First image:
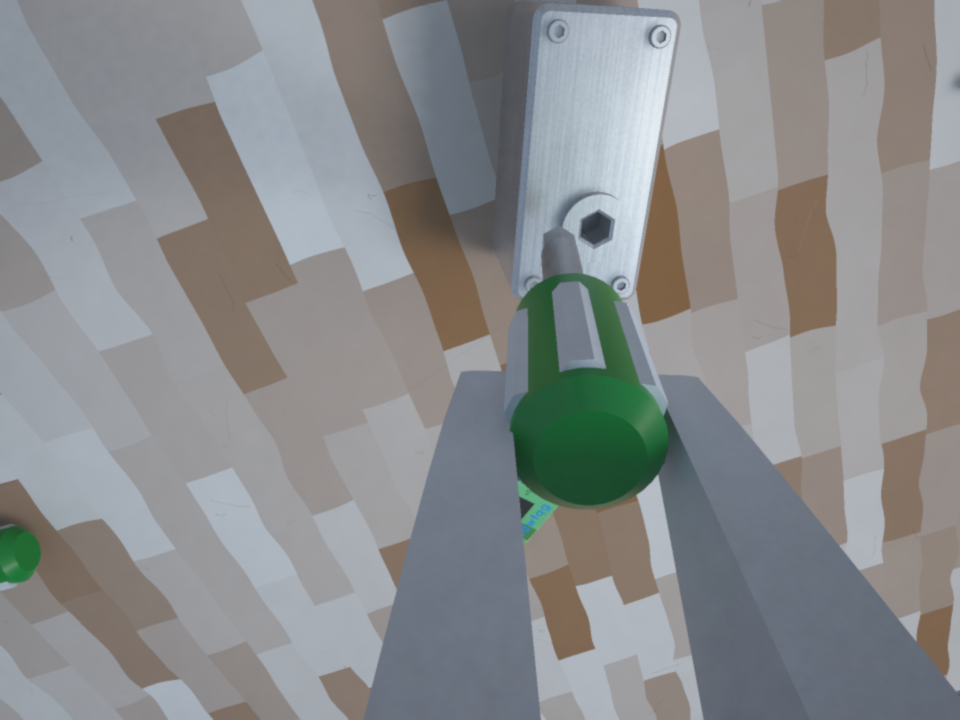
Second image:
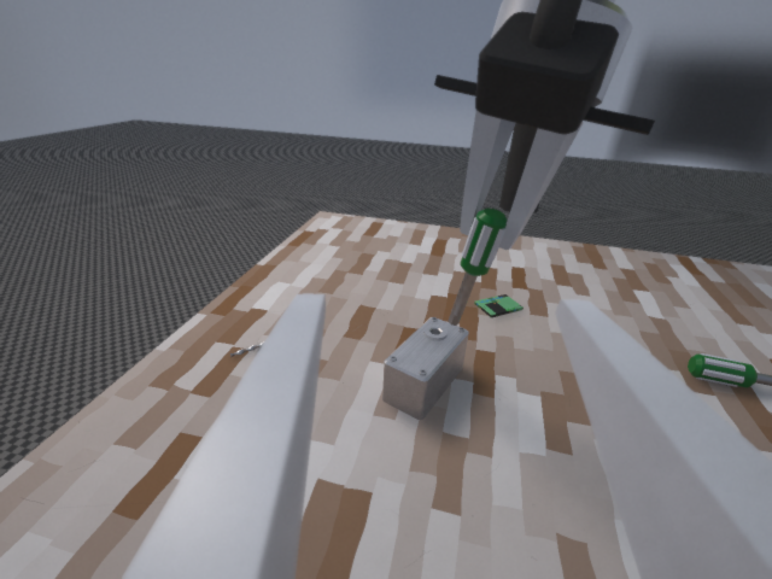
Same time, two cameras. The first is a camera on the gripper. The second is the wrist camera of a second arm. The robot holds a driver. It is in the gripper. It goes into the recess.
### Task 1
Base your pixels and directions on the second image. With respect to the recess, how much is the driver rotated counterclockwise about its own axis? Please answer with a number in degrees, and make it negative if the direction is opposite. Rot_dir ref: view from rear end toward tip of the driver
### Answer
2
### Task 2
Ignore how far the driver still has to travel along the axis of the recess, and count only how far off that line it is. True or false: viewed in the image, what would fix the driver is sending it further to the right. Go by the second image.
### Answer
False
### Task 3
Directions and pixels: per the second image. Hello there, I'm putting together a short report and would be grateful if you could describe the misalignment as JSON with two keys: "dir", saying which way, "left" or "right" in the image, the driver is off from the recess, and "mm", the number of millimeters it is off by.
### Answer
{"dir": "right", "mm": 12}
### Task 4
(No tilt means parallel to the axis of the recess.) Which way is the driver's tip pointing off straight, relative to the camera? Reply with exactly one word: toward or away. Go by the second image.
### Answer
away
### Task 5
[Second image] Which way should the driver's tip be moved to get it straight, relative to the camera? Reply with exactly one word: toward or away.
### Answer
toward
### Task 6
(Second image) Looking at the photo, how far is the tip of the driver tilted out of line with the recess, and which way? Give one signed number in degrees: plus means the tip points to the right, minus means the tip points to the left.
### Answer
-9°
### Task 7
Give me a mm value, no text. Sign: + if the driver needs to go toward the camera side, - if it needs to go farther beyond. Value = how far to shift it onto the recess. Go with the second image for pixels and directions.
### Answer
-6
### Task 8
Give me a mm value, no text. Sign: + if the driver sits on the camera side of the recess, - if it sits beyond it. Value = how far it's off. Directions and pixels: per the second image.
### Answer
6
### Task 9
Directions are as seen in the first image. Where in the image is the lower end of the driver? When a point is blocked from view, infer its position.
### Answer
[557, 242]
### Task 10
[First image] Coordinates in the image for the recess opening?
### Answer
[596, 229]
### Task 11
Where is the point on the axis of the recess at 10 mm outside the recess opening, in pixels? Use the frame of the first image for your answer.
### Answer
[607, 242]
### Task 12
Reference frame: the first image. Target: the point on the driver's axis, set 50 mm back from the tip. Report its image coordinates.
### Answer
[570, 327]
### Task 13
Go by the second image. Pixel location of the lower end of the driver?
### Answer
[453, 322]
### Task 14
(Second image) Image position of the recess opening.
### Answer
[435, 330]
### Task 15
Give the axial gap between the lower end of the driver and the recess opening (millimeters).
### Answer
14 mm
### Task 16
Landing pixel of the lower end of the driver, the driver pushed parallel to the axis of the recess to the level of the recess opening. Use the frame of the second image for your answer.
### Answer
[450, 338]
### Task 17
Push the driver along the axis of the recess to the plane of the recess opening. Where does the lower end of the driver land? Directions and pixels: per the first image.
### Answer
[545, 224]
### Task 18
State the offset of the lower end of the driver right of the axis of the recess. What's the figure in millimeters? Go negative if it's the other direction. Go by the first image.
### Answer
-13
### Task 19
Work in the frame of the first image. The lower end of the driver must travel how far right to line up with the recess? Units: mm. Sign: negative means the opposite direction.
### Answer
13
